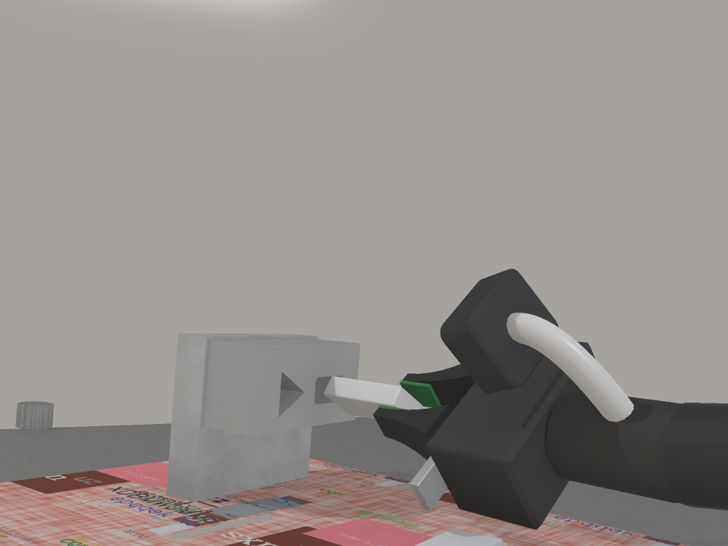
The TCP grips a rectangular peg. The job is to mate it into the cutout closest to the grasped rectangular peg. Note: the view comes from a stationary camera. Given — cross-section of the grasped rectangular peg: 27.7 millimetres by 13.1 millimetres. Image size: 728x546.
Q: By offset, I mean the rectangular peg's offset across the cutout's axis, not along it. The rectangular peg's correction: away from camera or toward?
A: Away from the camera.
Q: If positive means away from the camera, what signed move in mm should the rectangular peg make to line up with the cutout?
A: +7.3 mm
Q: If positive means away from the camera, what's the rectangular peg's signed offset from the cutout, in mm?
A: -7.3 mm
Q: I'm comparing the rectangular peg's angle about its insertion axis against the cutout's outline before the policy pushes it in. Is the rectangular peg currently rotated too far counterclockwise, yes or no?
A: No.
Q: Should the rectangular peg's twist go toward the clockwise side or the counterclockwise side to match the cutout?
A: counterclockwise
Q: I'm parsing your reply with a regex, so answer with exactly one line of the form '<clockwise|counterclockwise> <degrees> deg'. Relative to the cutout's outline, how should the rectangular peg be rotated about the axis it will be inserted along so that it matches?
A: counterclockwise 31 deg
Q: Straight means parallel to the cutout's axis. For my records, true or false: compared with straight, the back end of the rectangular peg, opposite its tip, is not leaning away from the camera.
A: True
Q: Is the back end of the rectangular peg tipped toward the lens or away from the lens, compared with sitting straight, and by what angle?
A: Toward the lens, 13°
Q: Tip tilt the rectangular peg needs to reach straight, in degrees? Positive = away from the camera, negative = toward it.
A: -13°
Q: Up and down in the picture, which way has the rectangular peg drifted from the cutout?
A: Down
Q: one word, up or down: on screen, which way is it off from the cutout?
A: down
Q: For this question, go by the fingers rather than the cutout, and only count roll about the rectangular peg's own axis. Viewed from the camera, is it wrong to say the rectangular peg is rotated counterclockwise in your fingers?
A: No
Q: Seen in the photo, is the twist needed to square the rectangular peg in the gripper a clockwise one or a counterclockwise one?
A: It's a clockwise twist.
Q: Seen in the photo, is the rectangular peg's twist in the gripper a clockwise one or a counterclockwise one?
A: It's a counterclockwise twist.
